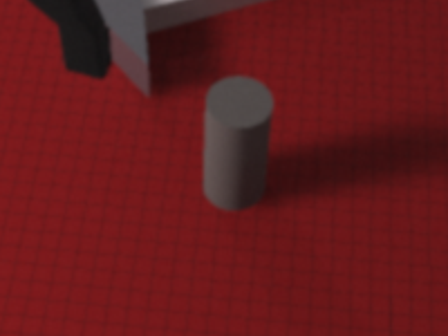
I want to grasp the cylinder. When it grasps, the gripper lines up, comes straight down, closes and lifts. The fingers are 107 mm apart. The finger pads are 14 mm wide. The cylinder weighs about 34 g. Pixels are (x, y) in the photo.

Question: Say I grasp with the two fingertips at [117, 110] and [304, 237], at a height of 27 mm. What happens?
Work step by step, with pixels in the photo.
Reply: Way in: clear.
The fingers overlap it by 34 mm from their tips.
They meet a corner or a slope.
That's too steep for friction to hold.
Answer: It slips out as the fingers close.
